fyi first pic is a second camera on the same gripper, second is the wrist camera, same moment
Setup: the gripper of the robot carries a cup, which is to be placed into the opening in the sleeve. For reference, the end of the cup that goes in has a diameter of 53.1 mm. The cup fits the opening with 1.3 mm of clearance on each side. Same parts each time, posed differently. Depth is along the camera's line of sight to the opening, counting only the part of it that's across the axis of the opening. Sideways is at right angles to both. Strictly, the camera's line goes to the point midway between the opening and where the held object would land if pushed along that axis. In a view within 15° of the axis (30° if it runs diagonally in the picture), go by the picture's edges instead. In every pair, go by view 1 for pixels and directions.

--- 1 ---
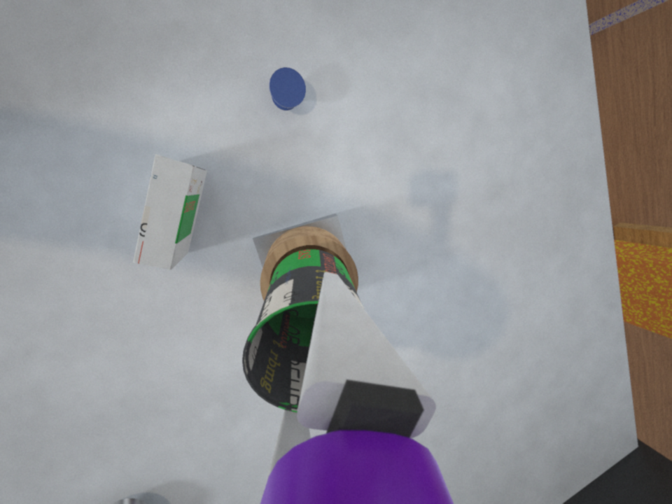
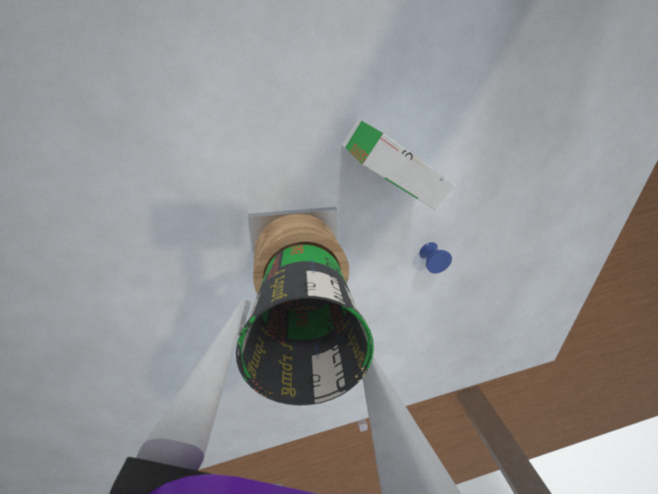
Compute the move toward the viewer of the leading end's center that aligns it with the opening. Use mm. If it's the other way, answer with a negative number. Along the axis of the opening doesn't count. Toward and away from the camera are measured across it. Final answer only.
0.0

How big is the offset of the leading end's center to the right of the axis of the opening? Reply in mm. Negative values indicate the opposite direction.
+0.3

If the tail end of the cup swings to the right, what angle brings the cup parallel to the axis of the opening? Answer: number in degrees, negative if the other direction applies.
+3

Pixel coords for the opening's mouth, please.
[310, 283]

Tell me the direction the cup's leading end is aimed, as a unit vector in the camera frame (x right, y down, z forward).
[-0.10, -0.37, 0.93]

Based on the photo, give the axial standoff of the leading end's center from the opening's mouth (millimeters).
3.6

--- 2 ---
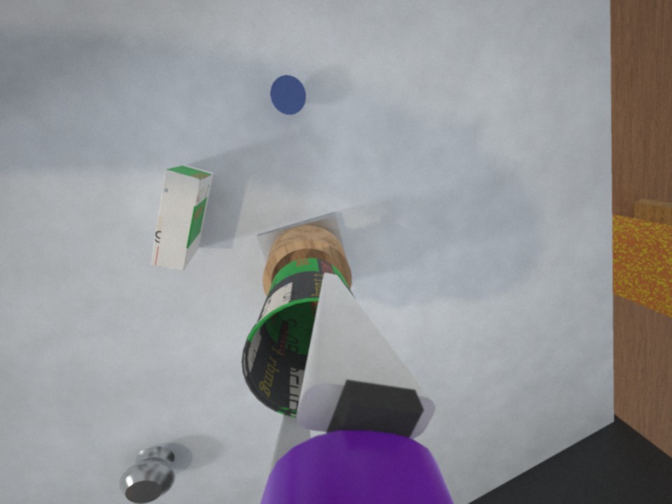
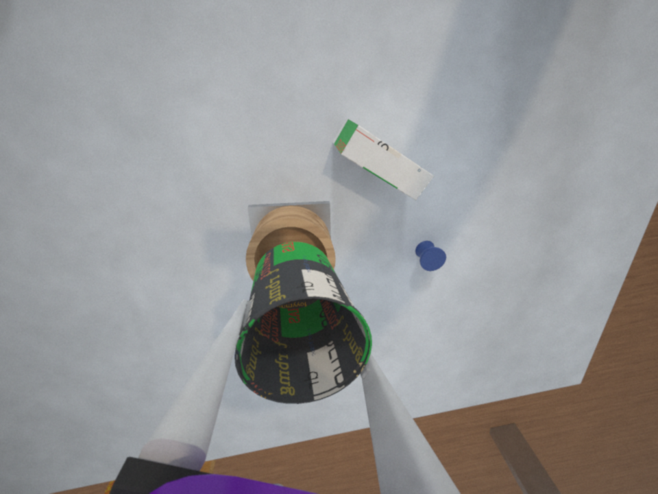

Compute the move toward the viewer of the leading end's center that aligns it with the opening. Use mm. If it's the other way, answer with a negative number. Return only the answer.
-2.7

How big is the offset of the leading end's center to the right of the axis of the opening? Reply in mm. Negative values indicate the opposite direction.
+0.7

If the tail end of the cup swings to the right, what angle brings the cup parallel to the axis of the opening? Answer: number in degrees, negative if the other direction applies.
-1

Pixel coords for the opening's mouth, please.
[307, 282]

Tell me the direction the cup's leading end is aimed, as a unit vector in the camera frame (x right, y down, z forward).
[-0.12, -0.28, 0.95]

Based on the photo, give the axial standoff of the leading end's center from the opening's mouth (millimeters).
23.9

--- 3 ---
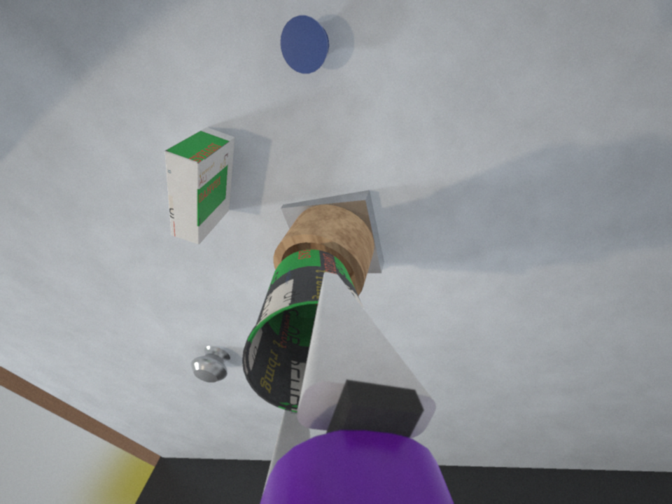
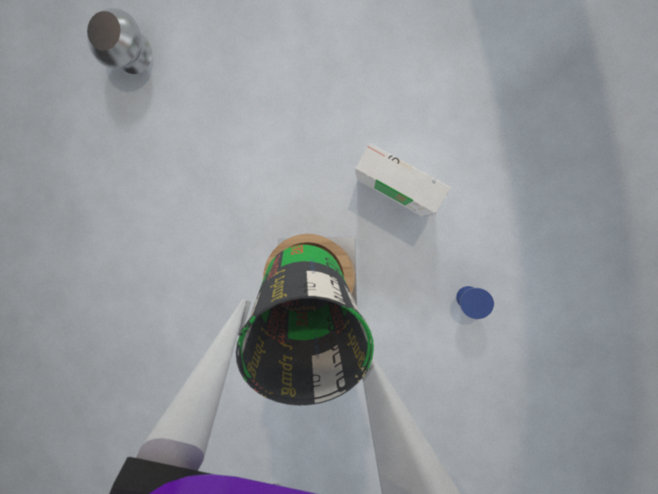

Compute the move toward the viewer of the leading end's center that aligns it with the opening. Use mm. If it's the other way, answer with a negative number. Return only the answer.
-0.3

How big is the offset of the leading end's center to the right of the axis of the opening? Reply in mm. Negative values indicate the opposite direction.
-0.3

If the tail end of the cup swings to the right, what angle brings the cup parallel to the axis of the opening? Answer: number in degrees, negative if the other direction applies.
-13

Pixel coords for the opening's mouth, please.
[317, 273]

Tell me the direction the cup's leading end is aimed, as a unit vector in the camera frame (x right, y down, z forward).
[-0.10, -0.37, 0.93]

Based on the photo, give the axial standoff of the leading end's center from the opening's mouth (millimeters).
12.7

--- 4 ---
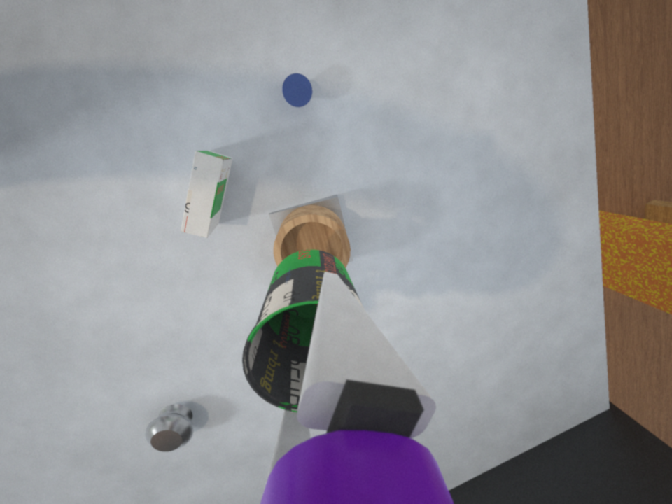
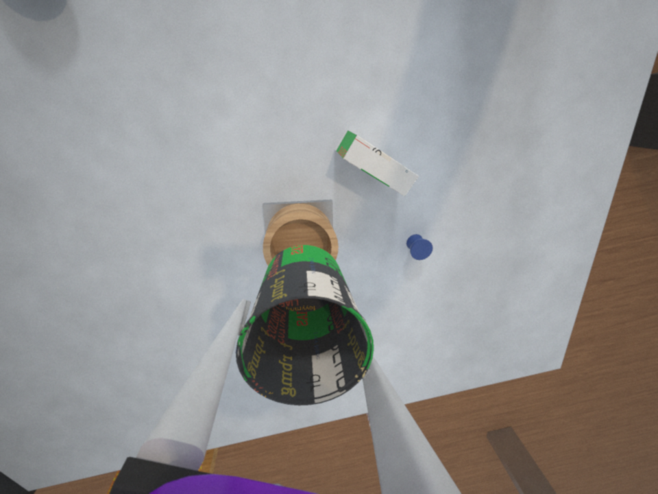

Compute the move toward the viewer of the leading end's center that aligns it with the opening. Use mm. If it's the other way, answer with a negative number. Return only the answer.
0.0

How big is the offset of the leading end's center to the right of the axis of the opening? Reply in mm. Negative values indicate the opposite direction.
0.0

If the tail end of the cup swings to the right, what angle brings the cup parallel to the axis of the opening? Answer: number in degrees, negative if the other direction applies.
-2

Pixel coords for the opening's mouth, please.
[312, 252]

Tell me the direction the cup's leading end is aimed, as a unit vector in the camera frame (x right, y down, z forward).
[-0.10, -0.37, 0.93]

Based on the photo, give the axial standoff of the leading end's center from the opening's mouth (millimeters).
63.7

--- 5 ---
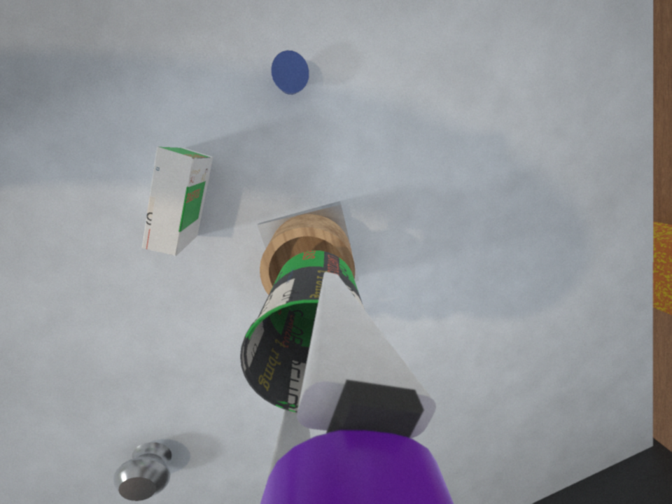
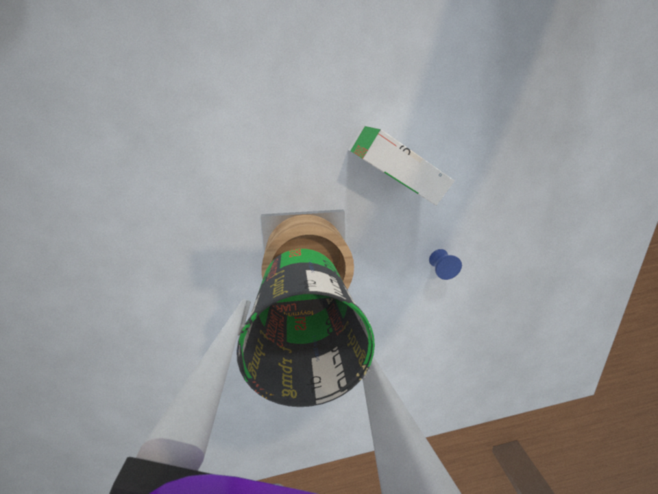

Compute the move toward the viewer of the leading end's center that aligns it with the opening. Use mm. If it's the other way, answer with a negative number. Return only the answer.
+4.1

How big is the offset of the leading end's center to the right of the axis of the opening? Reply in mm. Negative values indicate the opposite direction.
+6.7

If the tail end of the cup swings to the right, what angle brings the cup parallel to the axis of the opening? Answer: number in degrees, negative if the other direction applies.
0

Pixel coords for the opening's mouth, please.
[307, 273]

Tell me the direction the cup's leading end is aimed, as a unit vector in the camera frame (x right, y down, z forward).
[-0.04, -0.35, 0.94]

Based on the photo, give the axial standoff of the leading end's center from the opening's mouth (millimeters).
11.7
